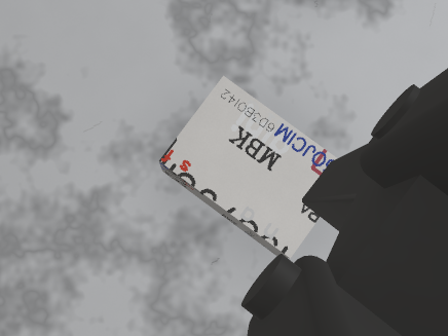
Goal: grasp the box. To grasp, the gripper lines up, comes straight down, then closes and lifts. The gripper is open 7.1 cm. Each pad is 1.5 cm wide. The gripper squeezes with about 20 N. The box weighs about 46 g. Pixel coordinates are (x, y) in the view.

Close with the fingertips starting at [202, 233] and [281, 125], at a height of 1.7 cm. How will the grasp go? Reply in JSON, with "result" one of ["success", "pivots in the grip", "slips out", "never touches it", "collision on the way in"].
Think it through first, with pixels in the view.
Way in: clear.
The fingers overlap it by 2.9 cm from their tips.
Width at the pads: 5.1 cm
Once gripped, the pads press on it head-on.
Weight: about 46 g
Center of mass: [251, 170], 0.2 cm horizontally from the middle of where it's gripped
The pads can hold that.
Answer: {"result": "success"}
